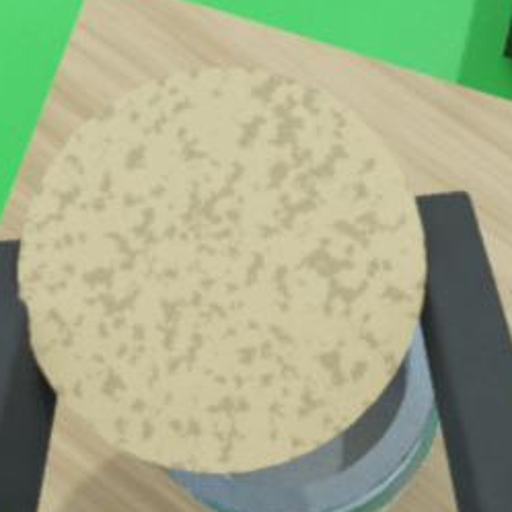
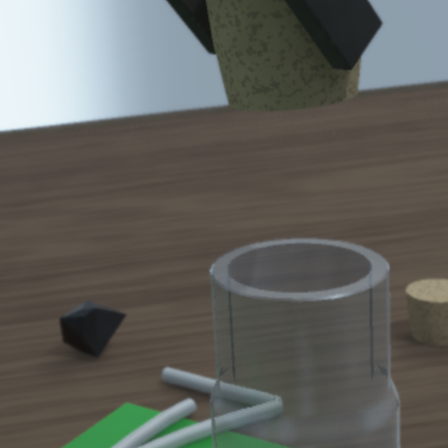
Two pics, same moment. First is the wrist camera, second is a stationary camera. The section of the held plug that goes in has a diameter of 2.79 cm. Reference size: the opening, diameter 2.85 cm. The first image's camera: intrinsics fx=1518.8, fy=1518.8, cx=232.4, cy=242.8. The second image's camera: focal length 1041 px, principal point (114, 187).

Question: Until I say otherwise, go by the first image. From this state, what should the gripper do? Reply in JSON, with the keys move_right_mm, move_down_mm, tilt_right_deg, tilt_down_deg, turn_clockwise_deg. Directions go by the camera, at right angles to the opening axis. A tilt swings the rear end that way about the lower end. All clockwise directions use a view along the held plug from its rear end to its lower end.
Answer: {"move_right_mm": 0.0, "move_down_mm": 0.1, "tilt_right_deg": 2, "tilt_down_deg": -1, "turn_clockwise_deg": 0}
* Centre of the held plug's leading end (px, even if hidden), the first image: (254, 306)
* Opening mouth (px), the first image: (278, 355)
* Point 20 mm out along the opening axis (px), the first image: (266, 330)
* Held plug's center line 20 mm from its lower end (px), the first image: (223, 271)
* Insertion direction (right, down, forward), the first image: [0.09, 0.19, 0.98]
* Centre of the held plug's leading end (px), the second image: (292, 97)
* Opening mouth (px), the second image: (298, 266)
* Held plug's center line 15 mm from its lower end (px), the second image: (286, 19)
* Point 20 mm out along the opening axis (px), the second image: (294, 169)
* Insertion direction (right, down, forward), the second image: [0.08, 0.96, 0.26]
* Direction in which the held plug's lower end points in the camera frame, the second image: [0.12, 0.96, 0.24]
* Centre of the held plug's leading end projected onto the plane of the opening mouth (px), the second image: (298, 266)
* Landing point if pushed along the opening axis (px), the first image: (278, 353)

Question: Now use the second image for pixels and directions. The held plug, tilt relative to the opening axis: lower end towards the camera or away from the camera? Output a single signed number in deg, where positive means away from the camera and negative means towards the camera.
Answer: -1
